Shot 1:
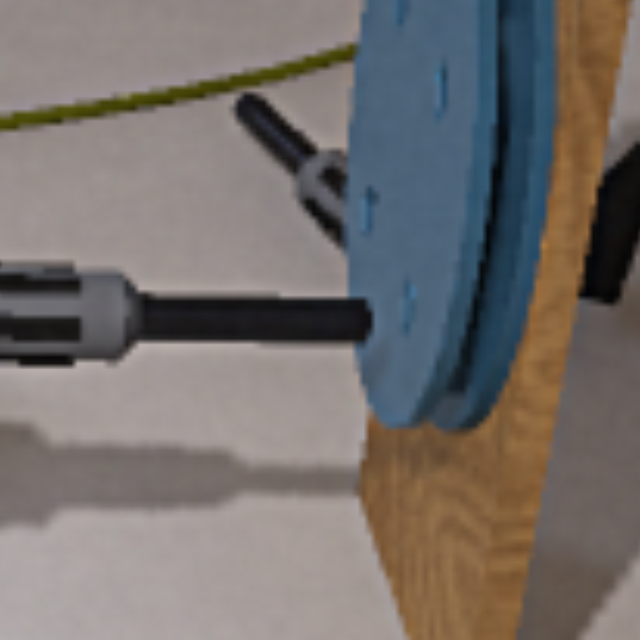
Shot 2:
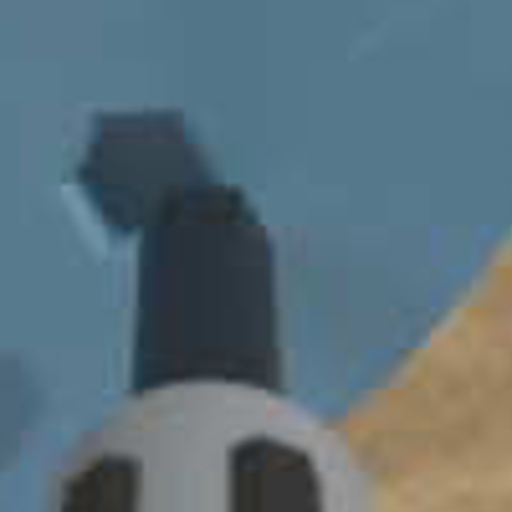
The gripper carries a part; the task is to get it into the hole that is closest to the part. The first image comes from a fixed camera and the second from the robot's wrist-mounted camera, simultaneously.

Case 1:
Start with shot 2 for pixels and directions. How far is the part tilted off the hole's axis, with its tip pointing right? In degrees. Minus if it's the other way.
-2
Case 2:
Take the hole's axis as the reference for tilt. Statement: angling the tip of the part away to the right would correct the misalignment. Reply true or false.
true
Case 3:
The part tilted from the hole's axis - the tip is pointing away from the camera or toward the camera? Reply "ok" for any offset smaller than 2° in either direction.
ok
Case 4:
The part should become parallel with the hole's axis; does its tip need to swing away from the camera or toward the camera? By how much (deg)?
Toward, 1°
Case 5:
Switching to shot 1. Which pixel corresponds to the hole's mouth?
[406, 307]
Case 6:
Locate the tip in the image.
[367, 322]
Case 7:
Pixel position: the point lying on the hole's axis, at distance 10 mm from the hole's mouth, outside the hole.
[344, 305]
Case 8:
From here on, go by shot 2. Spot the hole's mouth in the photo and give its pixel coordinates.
[141, 187]
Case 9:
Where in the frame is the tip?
[205, 241]
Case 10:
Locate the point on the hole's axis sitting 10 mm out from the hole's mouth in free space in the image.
[131, 243]
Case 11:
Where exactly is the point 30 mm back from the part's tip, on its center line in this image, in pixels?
[207, 448]
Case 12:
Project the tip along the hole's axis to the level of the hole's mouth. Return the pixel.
[210, 203]
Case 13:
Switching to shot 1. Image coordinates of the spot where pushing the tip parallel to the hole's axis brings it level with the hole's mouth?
[409, 323]
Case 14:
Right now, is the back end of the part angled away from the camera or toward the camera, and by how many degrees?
Toward the camera, 2 degrees
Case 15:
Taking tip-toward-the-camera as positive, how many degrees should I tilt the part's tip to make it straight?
2 degrees
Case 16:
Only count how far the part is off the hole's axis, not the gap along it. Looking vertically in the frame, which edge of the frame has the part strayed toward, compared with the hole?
The bottom edge
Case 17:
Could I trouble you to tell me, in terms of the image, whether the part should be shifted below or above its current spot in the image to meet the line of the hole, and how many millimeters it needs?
Above, 2.5 mm
